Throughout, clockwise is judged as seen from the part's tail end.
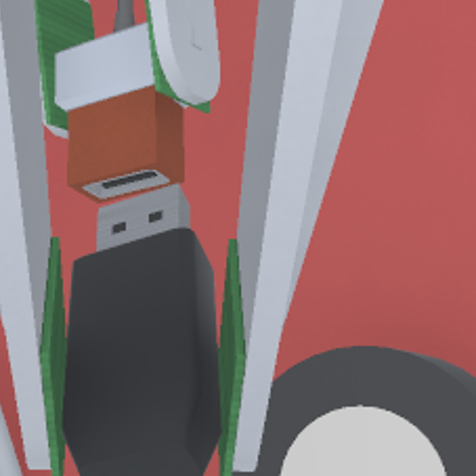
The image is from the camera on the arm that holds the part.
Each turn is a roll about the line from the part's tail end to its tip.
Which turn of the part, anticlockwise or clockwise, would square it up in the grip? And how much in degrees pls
23 deg clockwise
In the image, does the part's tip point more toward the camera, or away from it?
Away
